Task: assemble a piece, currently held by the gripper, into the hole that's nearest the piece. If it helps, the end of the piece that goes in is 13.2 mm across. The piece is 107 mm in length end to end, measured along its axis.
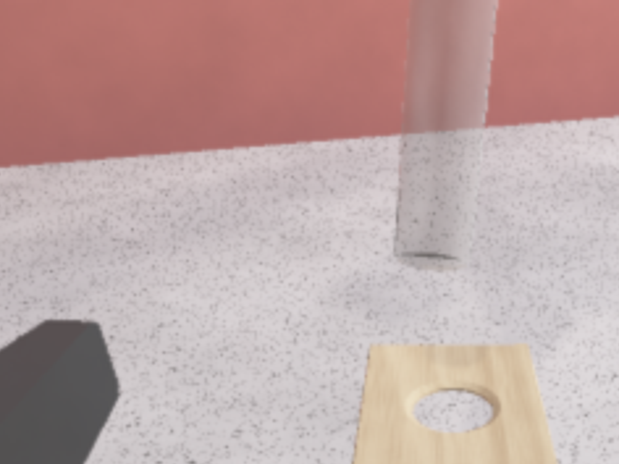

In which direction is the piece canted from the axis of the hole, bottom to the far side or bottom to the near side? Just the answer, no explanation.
near side
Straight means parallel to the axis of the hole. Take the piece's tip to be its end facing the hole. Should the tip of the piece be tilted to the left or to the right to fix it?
The tip should be tilted to the right.
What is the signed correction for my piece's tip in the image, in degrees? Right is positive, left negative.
5°
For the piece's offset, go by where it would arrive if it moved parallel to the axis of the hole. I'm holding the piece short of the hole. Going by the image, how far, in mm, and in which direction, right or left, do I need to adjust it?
4 mm, right
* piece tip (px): (431, 261)
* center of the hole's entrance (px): (452, 405)
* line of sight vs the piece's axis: 75 degrees
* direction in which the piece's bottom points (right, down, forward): [-0.09, 0.92, 0.37]
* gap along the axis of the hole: 29 mm
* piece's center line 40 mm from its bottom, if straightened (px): (430, 3)
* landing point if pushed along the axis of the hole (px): (432, 402)
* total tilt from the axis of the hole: 9 degrees
